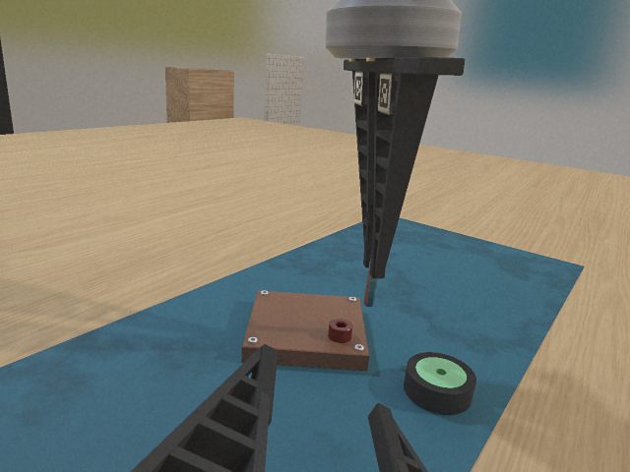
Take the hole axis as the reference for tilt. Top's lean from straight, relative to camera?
10° toward the camera.

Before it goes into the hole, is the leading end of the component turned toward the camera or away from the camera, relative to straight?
away

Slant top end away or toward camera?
away

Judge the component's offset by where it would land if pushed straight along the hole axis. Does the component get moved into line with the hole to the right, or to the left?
left

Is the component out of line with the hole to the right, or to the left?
right

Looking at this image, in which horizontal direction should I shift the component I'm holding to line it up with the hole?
To the left.

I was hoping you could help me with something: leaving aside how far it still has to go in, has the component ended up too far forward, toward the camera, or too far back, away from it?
back

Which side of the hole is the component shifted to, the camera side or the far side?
The far side, 3 mm.

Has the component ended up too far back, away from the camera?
Yes
